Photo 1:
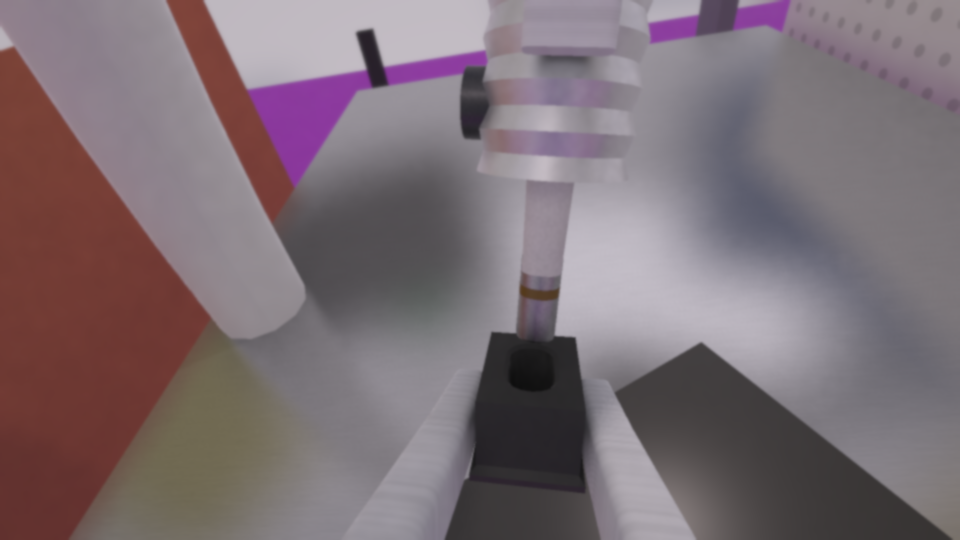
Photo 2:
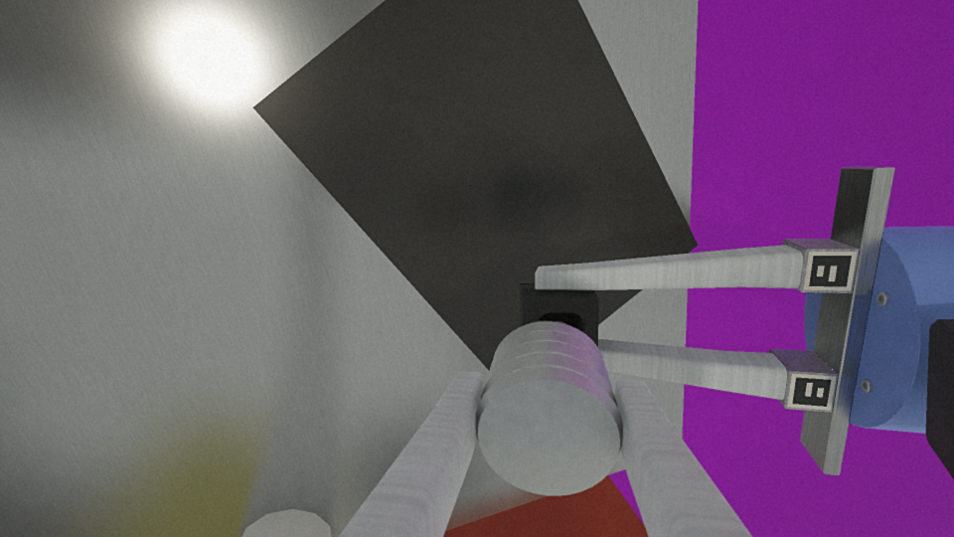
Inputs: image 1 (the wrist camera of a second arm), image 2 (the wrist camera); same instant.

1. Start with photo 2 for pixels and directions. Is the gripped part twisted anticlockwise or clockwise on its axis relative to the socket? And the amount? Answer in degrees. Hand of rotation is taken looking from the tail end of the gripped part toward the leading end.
clockwise, 1°
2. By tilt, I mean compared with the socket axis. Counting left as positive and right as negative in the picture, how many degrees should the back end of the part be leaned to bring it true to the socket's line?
-3°
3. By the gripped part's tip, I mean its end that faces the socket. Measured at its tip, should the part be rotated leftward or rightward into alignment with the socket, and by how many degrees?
Leftward, 3°
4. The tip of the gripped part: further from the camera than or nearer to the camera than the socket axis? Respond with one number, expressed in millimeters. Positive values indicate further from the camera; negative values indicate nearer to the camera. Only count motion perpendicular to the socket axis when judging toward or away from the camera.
-1.5
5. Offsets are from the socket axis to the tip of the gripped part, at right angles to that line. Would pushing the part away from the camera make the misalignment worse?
No
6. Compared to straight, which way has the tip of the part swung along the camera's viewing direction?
Away from the camera
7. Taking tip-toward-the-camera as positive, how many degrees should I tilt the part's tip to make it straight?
3 degrees
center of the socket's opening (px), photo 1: (531, 365)
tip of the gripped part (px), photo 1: (535, 328)
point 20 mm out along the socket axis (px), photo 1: (534, 293)
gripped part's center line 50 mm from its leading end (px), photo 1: (555, 126)
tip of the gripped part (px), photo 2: (548, 331)
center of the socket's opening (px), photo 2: (560, 325)
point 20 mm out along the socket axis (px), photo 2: (564, 344)
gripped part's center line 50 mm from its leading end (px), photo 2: (547, 383)
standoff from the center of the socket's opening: 7.8 mm
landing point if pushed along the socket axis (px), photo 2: (547, 324)
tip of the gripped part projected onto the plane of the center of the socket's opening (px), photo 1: (534, 353)
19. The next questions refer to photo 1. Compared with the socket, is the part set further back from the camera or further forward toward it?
Further back
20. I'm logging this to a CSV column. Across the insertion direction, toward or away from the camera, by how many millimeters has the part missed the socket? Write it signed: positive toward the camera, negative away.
-5.7
